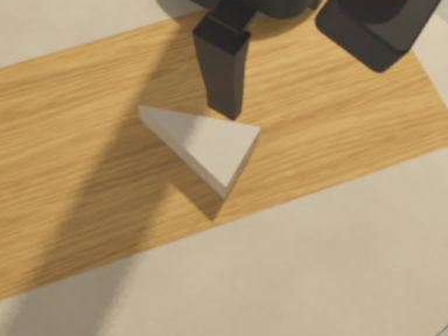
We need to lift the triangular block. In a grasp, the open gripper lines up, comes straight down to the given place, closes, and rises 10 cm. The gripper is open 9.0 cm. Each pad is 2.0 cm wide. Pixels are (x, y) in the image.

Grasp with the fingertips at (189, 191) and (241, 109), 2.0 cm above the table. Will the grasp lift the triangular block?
Yes.
